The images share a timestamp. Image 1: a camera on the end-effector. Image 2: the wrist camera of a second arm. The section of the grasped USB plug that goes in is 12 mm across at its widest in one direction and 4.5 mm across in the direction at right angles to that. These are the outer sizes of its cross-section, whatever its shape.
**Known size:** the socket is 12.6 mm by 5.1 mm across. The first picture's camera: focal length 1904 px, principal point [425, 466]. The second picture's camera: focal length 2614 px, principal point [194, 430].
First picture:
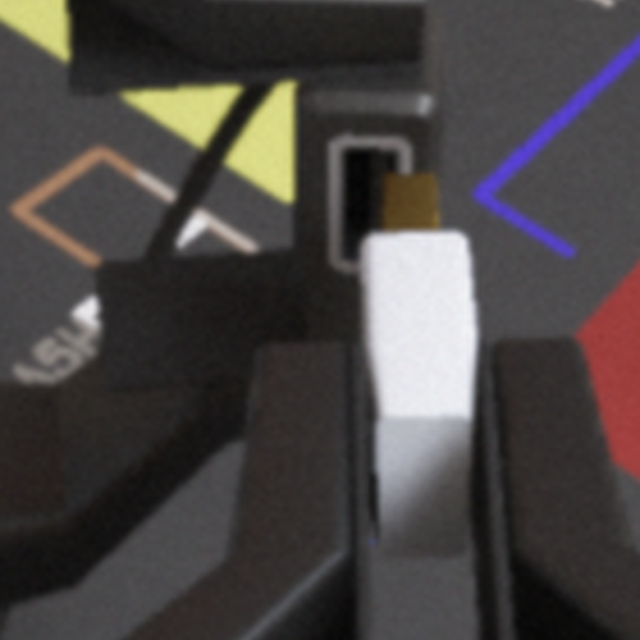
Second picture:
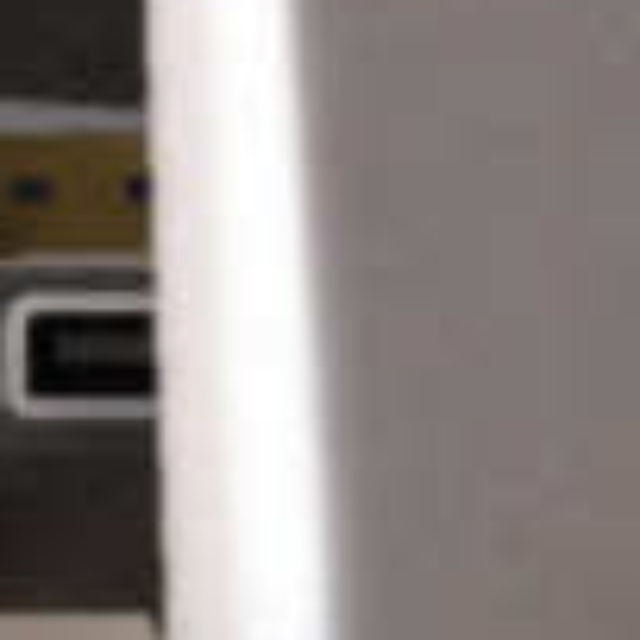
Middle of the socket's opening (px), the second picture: [149, 355]
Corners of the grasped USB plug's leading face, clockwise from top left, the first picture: [381, 171], [435, 170], [433, 283], [382, 285]
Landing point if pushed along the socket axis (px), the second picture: [95, 297]
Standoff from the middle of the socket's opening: 7.0 mm
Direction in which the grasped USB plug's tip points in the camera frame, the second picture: [-0.01, 0.52, 0.85]
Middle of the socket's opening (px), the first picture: [369, 206]
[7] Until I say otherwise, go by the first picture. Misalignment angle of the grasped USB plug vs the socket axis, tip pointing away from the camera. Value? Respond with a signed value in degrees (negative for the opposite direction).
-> -0.1
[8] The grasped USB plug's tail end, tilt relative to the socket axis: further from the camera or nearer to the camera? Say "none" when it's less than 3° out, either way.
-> none
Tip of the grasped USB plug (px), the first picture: [408, 229]
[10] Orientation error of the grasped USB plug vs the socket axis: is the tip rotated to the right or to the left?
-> Left
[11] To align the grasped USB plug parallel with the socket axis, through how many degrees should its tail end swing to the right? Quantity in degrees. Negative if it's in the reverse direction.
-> -2.2
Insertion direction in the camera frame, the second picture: [-0.01, 0.49, 0.87]
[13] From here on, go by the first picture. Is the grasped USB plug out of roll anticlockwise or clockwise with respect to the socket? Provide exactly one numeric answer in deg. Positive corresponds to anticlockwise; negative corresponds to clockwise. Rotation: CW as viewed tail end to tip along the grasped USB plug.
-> 1.6
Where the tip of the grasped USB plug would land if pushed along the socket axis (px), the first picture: [408, 181]
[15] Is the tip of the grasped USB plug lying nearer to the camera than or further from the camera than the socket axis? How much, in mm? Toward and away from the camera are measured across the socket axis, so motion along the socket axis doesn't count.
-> 2.8 mm nearer
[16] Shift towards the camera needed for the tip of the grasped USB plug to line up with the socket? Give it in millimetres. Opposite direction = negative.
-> -2.8
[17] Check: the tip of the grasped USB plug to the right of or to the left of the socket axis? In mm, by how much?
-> 3.4 mm right
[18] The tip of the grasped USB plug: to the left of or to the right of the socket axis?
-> Right
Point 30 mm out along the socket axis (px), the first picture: [362, 437]
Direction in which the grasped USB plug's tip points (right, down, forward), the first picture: [-0.04, -0.70, 0.72]
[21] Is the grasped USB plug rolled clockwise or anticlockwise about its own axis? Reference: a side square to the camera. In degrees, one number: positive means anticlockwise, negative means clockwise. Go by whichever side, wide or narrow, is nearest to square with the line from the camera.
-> -2.8
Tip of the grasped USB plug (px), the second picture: [92, 221]
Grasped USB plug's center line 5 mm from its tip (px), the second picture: [90, 158]
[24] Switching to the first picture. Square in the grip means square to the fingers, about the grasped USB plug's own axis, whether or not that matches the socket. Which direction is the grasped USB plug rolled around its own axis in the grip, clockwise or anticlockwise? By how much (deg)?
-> 0.0°
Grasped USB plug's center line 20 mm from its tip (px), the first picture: [417, 385]
